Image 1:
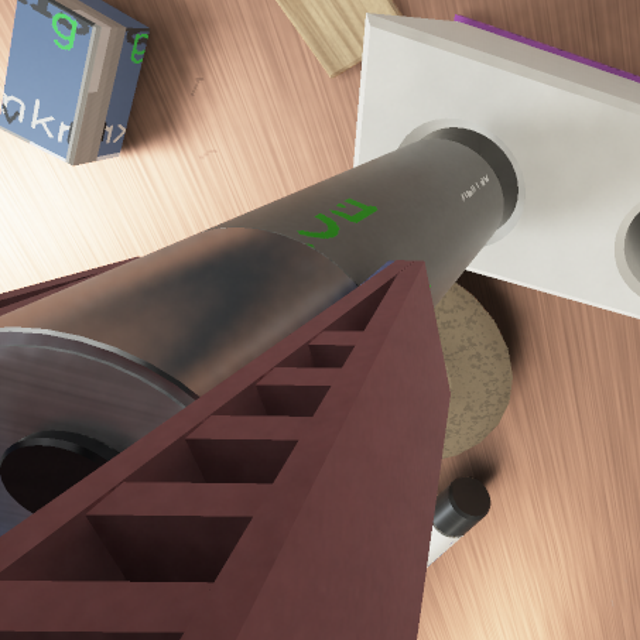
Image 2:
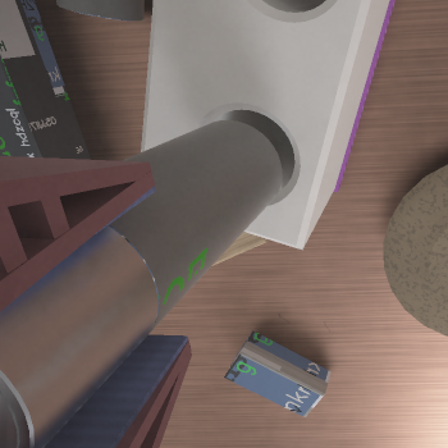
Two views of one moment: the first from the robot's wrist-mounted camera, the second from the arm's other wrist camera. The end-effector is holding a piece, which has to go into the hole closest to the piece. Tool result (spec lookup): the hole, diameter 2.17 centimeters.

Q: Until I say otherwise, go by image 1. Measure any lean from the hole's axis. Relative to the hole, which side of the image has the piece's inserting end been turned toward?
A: Left
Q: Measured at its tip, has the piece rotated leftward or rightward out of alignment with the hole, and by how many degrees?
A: Leftward, 2°
